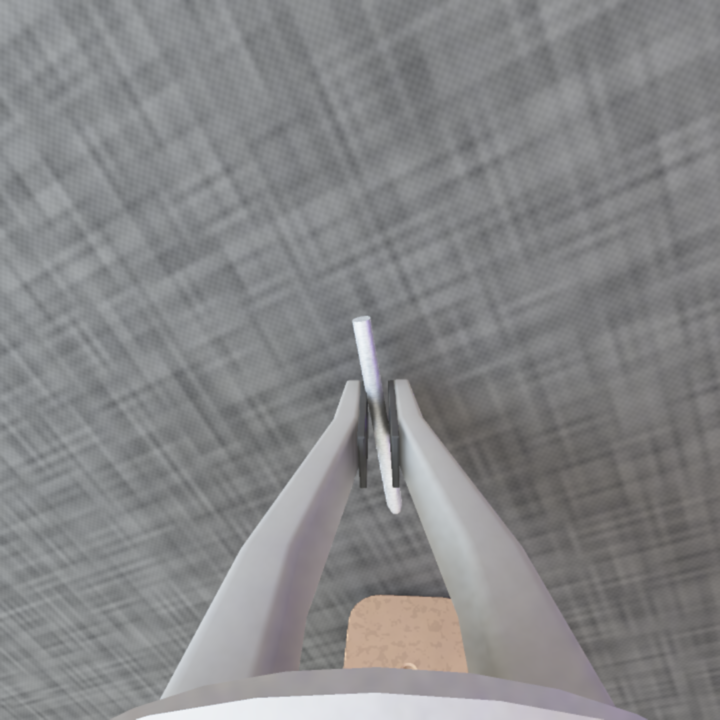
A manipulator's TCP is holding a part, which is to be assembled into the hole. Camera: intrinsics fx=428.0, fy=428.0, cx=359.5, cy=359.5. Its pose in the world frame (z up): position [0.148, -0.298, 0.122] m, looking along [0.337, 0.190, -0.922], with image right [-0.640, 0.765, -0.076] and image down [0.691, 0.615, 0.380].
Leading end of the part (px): (395, 510)
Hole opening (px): (408, 672)
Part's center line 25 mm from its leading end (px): (383, 441)
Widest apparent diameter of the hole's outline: 16 px
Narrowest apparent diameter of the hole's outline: 15 px
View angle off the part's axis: 48°
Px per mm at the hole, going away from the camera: 3.2
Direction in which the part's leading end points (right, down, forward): [0.17, 0.91, 0.37]
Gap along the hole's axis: 55.9 mm
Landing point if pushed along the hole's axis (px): (397, 634)
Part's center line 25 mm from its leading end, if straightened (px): (395, 440)
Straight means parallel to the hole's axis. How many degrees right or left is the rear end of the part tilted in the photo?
8° left.
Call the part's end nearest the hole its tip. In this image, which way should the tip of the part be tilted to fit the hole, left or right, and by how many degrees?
Left, 8 degrees
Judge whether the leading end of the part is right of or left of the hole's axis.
Left
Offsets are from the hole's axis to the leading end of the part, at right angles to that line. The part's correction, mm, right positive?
4.0 mm
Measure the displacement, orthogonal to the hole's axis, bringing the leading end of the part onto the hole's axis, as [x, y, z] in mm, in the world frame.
[-2.6, 2.8, 12.4]
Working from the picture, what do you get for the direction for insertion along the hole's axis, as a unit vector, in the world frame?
[0.74, 0.67, 0.00]
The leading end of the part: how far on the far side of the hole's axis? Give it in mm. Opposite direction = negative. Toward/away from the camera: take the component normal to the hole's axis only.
12.3
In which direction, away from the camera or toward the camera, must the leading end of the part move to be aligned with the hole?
Toward
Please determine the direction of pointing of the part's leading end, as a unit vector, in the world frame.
[0.64, 0.76, -0.01]
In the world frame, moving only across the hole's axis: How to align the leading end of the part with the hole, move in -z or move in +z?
+z
